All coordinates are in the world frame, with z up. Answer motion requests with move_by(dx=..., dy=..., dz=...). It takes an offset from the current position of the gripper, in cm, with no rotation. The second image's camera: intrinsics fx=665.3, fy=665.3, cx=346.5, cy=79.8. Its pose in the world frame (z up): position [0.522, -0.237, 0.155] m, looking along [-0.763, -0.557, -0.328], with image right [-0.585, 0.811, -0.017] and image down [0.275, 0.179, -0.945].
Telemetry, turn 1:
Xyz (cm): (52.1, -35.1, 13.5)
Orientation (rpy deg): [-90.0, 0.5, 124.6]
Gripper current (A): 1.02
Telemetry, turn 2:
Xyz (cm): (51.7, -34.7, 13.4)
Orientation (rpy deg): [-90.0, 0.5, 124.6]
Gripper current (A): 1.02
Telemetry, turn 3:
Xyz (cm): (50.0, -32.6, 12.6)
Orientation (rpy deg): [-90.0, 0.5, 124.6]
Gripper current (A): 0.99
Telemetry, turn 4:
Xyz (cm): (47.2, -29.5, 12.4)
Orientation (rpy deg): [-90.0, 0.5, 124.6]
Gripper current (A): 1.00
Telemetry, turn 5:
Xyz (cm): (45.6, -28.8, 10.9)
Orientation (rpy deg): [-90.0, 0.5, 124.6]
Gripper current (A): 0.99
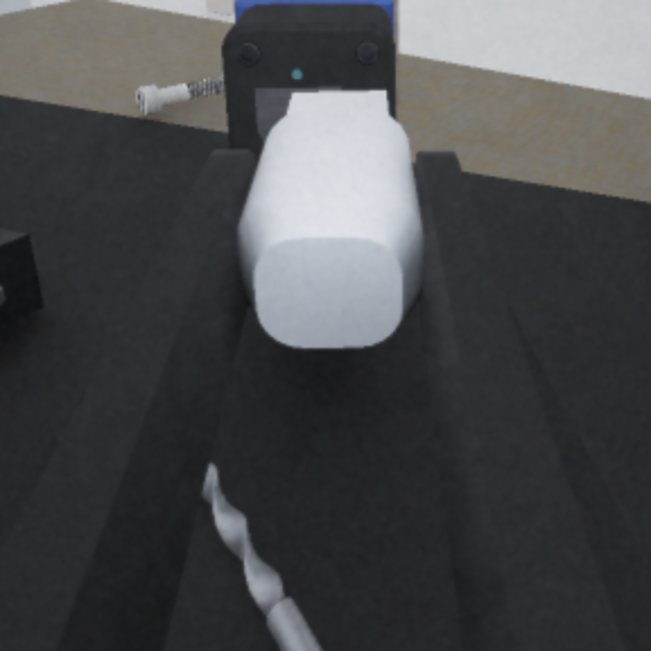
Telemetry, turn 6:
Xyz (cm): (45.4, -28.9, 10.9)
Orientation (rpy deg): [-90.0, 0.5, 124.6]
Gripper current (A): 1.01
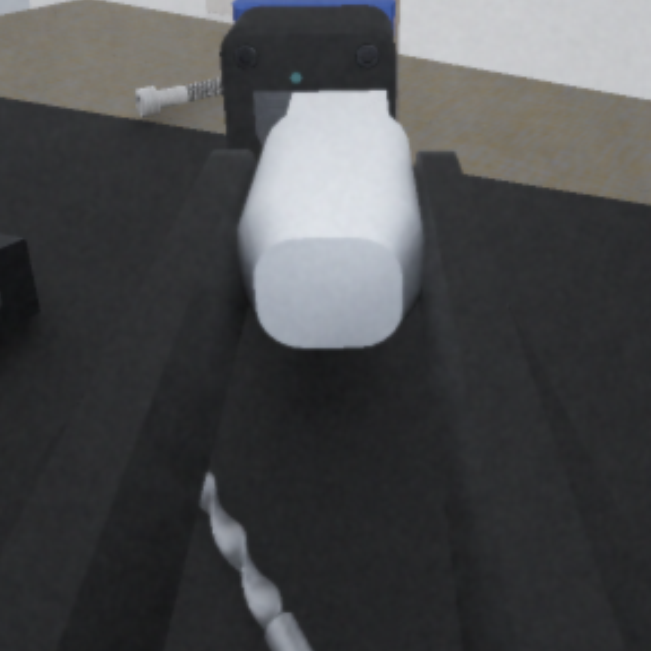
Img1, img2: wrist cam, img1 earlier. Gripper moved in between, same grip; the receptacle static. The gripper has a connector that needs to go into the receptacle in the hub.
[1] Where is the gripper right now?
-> (45.4, -28.9, 10.9)
